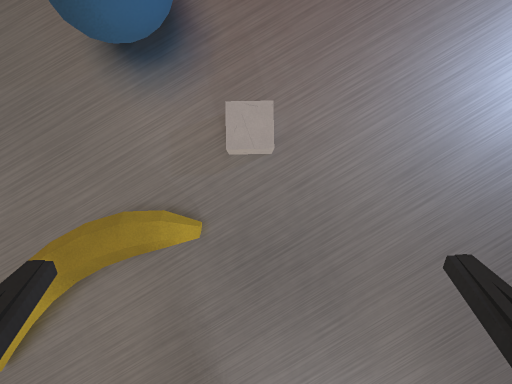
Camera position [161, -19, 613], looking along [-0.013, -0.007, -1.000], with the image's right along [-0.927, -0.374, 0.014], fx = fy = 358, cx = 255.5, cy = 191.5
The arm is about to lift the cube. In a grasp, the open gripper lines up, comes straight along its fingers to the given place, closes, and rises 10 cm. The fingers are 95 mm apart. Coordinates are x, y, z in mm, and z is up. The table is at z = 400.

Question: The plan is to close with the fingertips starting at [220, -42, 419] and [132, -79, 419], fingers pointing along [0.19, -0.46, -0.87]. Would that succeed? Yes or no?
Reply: Yes
